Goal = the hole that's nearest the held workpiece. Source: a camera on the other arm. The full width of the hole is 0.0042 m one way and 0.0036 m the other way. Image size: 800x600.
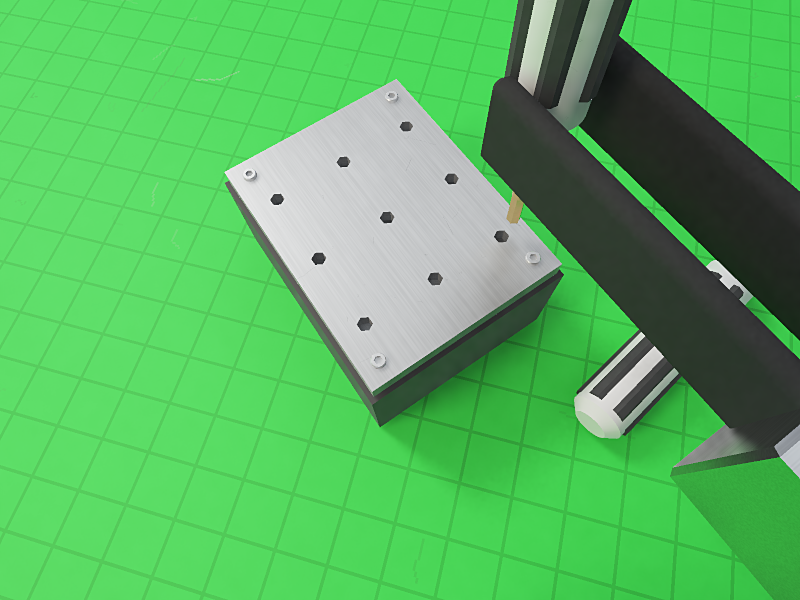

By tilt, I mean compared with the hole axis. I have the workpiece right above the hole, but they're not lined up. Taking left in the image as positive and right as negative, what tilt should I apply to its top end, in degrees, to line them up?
-2°
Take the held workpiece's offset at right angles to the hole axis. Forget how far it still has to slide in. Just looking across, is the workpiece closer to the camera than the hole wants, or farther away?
farther away
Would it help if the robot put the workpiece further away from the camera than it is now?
No
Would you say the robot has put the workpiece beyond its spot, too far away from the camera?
Yes
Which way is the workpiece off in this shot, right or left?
It's off to the right.
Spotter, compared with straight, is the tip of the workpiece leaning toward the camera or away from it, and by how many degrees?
Toward the camera, 4°
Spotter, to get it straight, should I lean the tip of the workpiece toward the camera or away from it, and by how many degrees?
Away from the camera, 4°
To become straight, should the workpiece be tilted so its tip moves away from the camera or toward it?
It should be tilted so its tip moves away from the camera.
